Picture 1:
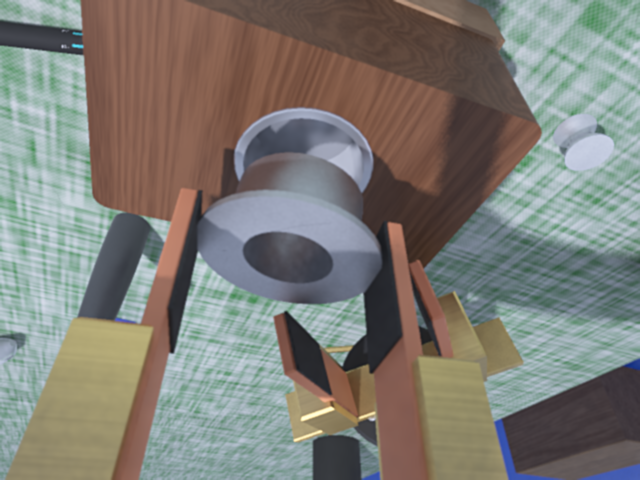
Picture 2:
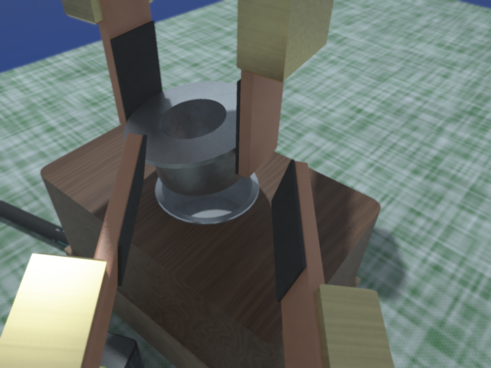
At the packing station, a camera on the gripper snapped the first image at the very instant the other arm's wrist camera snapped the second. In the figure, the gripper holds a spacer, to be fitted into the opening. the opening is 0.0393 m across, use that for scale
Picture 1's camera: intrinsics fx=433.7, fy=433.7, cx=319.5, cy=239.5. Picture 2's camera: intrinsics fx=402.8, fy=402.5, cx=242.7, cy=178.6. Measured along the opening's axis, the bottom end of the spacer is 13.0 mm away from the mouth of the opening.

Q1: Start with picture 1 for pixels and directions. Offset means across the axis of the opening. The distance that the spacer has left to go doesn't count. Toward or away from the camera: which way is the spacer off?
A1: Away from the camera
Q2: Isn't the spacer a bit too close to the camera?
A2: No
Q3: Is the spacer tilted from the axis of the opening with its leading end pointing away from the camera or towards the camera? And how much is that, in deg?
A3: towards, 4.9 deg
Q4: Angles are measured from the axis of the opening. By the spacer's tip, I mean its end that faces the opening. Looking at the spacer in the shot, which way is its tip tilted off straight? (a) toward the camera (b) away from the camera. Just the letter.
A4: a
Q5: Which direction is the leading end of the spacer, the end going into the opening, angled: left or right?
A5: right
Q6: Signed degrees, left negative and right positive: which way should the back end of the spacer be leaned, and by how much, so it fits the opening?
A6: +7.5°
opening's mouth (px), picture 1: (303, 170)
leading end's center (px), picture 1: (300, 199)
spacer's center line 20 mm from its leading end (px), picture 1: (289, 252)
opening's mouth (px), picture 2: (207, 184)
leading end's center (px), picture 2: (204, 162)
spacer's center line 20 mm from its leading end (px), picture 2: (194, 122)
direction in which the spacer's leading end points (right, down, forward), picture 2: [0.13, 0.72, 0.68]
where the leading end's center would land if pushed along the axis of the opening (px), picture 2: (205, 185)
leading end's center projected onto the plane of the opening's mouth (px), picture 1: (301, 172)
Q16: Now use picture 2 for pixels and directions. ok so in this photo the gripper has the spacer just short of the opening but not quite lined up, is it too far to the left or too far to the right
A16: too far to the left
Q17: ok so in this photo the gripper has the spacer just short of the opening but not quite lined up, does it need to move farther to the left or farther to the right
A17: farther to the right
